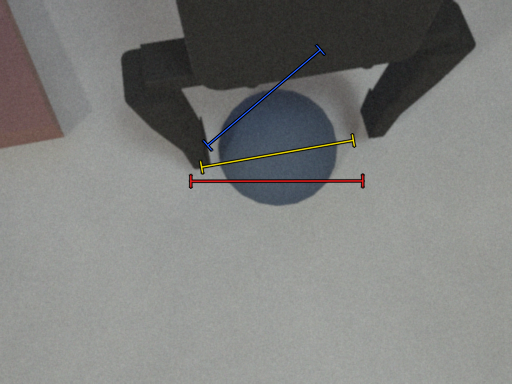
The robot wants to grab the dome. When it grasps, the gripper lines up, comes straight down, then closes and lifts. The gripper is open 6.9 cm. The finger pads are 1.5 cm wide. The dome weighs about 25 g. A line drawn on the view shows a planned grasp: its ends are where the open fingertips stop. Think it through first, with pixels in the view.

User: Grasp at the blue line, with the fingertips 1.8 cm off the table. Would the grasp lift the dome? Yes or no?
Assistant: Open fingertips: (207, 145) and (320, 49)
Way in: clear.
The fingers overlap it by 0.8 cm from their tips.
They meet a corner or a slope.
That's too steep for friction to hold.
Answer: No
